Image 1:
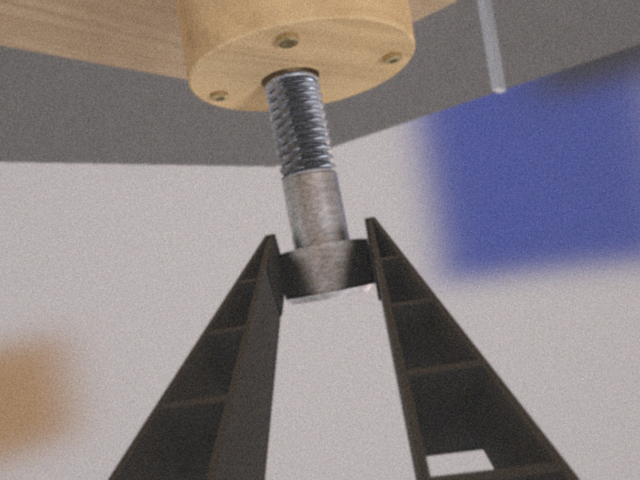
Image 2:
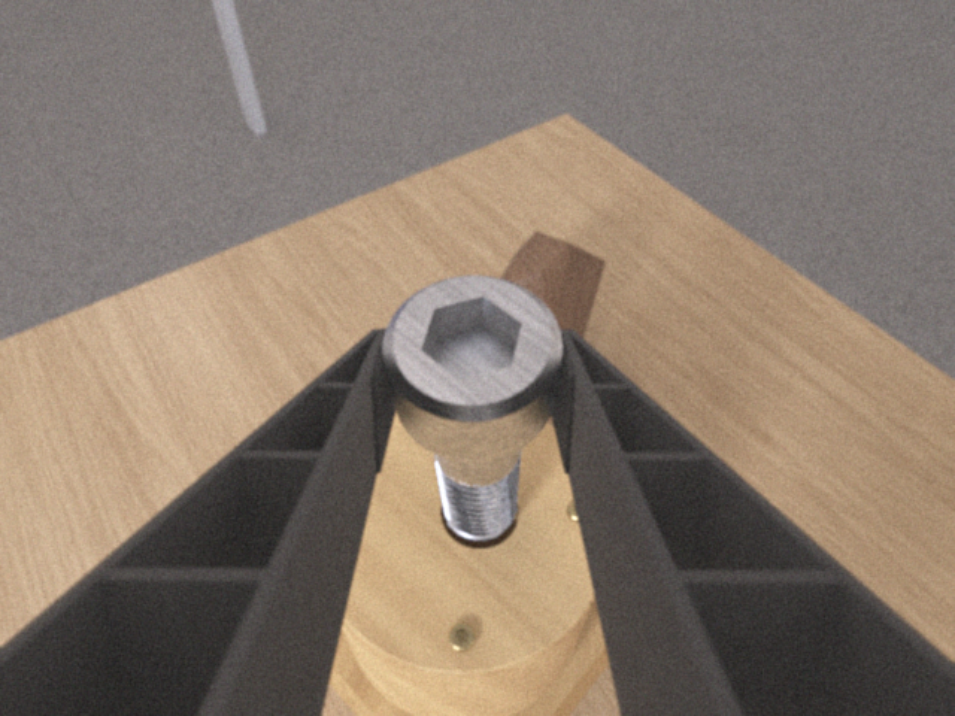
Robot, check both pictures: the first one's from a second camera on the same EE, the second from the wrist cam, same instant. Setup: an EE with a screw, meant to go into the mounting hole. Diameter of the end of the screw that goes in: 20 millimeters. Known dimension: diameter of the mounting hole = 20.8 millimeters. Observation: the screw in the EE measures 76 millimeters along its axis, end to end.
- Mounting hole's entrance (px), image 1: (290, 79)
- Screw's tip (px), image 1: (291, 83)
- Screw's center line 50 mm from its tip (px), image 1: (317, 221)
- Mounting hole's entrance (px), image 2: (479, 511)
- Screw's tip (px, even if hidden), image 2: (479, 505)
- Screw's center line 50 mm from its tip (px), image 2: (475, 412)
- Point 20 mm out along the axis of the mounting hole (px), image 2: (480, 473)
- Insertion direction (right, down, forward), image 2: [-0.01, 0.64, 0.77]
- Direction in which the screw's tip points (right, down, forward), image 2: [0.02, 0.56, 0.83]
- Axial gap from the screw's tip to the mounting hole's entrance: 1.0 mm
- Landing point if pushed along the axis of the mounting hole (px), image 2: (479, 507)
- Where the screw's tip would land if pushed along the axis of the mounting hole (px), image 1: (291, 80)

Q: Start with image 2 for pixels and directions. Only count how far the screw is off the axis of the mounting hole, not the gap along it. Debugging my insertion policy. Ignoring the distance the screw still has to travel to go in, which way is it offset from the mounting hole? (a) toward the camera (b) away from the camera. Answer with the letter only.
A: b

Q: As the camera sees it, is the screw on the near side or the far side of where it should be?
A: the far side

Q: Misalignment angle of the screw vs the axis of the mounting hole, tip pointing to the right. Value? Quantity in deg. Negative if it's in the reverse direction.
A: 1

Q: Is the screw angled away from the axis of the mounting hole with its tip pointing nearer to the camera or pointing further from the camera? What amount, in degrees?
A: Further, 5°

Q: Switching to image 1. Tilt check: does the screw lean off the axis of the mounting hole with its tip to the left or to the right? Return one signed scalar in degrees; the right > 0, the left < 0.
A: -1

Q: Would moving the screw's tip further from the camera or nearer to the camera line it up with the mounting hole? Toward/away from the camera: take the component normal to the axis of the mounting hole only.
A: Nearer
